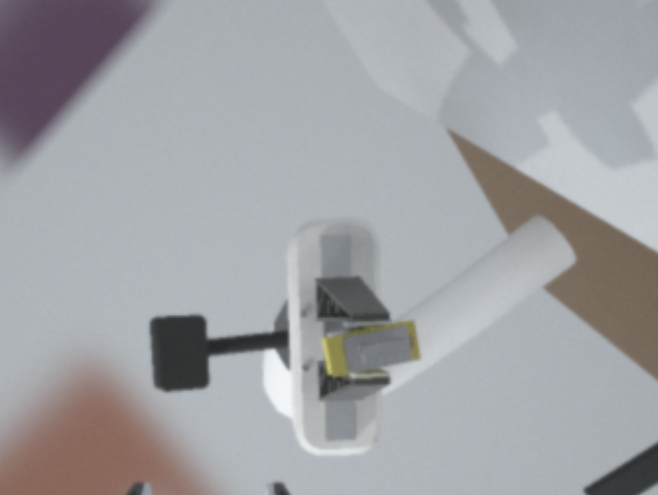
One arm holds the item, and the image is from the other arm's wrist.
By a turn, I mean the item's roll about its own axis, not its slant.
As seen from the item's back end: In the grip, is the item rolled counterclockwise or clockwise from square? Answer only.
Clockwise
